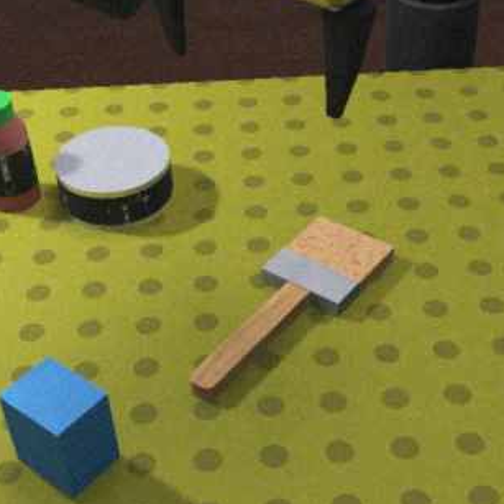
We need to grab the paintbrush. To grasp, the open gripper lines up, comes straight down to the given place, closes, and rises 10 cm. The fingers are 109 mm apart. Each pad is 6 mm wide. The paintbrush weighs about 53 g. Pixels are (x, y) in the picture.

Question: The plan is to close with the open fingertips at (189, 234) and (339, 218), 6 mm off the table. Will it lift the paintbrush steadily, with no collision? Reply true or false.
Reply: false
